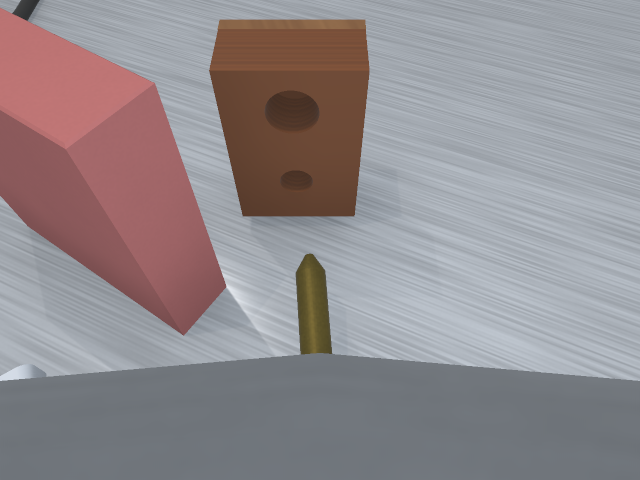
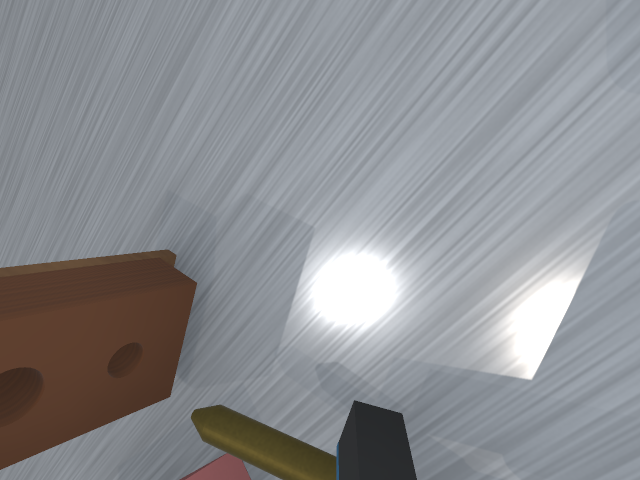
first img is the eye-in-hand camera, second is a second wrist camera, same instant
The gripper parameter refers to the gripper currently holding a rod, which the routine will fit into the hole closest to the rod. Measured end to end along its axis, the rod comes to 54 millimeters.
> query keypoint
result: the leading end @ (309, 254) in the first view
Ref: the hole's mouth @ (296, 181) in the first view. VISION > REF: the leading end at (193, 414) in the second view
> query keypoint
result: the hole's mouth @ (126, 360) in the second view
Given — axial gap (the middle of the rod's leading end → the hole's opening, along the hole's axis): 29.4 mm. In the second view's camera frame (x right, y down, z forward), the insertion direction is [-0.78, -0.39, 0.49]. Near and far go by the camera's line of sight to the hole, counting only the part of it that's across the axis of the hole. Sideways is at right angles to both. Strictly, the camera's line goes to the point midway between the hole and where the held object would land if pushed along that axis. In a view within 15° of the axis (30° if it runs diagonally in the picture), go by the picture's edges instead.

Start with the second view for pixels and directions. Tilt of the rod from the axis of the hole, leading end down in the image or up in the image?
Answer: down
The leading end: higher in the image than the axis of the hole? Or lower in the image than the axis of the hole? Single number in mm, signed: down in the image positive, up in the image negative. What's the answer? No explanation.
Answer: -1.2
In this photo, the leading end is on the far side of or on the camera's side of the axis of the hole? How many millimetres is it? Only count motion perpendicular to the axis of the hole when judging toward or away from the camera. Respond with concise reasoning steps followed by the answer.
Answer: The second view: leading end at (193, 414), hole at (126, 360)
The first view: leading end at (309, 254), hole at (296, 181)
Let g be the gap along the axis, d the offset away from the second view's camera, and s the offset downward in the second view
s ≈ -1.2 mm
In the second view it looks 19.3 mm out along the axis: 0.77 g + 0.64 d = 19.3
In the first view it looks 4.4 mm across the axis (right is positive): -0.69 d - 0.72 s = 4.4
Solving: g = 29.3 mm, d = -5.1 mm
Final answer: camera's side, 5.1 mm
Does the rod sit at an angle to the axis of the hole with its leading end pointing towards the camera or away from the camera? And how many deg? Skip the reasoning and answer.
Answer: towards, 7°
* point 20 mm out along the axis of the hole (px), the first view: (294, 232)
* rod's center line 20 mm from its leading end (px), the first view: (314, 326)
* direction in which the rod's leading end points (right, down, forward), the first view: [-0.08, -0.94, 0.32]
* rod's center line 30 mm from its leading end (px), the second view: (315, 470)
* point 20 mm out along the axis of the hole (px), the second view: (173, 403)
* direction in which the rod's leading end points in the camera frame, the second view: [-0.92, -0.29, 0.28]
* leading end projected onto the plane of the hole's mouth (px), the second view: (120, 348)
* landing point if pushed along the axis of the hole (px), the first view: (310, 176)
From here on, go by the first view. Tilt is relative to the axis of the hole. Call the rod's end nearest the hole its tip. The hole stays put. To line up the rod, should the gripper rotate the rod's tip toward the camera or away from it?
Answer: Rotate the tip 15° away from the camera.
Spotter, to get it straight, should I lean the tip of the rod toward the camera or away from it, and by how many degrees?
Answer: Away from the camera, 15°
